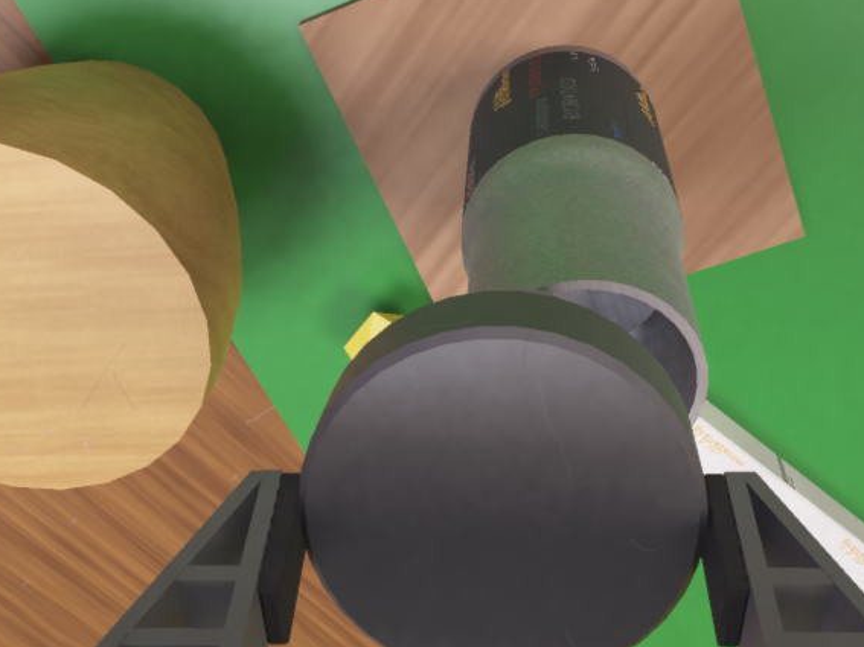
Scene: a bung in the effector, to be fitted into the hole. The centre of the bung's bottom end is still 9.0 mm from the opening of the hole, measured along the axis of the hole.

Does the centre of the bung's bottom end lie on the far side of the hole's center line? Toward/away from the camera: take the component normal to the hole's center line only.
No

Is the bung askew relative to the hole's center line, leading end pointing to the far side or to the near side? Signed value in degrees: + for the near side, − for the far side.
-12

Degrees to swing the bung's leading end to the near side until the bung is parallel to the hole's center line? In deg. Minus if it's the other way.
+12

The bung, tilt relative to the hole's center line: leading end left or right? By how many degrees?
1° right
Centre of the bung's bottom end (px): [512, 388]
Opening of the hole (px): [583, 386]
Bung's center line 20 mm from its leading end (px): [506, 454]
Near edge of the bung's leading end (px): [507, 287]
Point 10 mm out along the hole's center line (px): [587, 428]
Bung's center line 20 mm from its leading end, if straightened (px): [511, 482]
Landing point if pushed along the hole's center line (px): [512, 352]
